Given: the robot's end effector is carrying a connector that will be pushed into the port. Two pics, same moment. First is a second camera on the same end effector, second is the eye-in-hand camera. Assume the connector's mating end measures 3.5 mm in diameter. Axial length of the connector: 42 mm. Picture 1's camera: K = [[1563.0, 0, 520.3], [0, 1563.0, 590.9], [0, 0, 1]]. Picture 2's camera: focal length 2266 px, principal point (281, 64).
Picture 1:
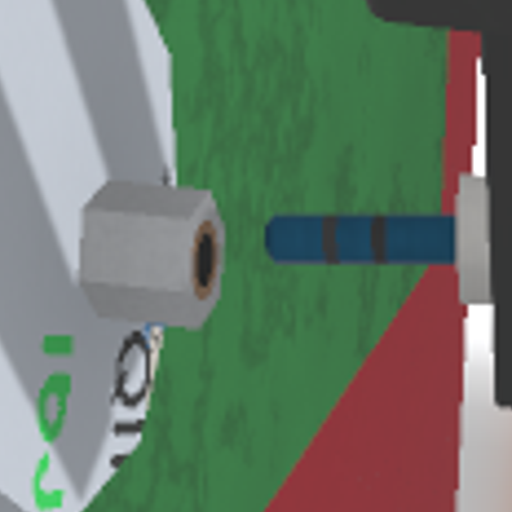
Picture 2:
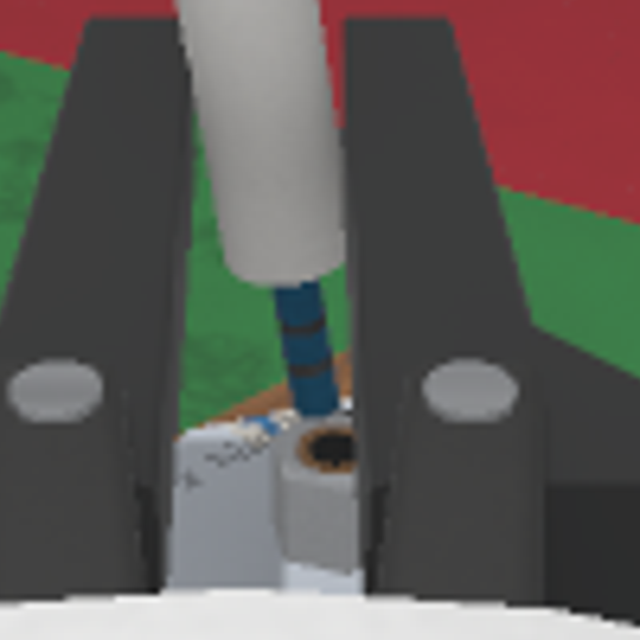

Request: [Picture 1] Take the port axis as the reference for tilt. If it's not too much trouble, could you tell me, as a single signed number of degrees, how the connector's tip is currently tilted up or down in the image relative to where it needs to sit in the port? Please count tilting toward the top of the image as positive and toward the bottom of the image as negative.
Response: -6°
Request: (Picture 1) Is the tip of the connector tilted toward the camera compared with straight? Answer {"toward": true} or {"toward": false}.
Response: {"toward": true}
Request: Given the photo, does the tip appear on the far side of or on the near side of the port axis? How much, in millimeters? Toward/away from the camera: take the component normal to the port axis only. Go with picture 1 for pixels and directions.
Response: near side, 0.2 mm
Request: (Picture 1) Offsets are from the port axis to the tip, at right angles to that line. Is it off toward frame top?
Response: Yes
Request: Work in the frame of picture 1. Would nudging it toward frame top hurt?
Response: Yes
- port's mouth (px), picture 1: (204, 260)
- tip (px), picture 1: (268, 239)
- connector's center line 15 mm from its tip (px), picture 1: (475, 239)
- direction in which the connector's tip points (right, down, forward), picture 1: [-1.00, -0.01, 0.03]
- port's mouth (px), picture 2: (335, 449)
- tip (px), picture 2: (317, 410)
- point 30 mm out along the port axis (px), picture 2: (337, 92)
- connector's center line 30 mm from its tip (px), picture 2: (254, 45)
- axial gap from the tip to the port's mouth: 4.7 mm
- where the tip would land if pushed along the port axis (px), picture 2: (317, 462)
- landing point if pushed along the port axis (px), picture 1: (205, 232)
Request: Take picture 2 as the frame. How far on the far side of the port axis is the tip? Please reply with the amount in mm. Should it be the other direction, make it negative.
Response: -1.5
